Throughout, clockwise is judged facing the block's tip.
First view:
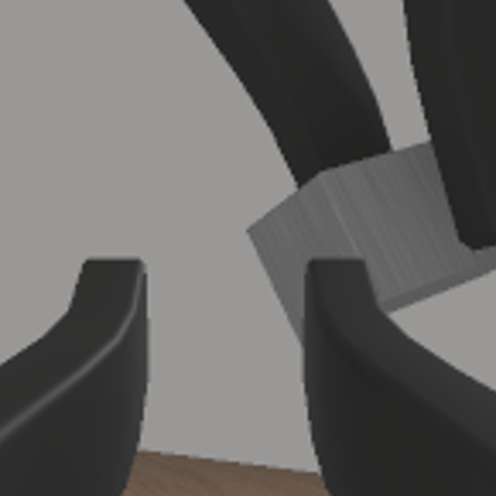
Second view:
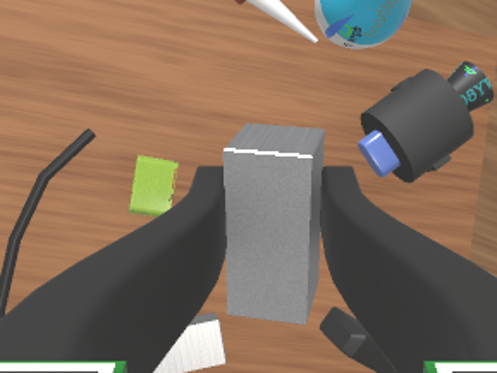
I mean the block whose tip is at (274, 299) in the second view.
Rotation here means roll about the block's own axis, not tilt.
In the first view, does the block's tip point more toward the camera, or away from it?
toward
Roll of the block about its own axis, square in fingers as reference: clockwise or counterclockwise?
counterclockwise
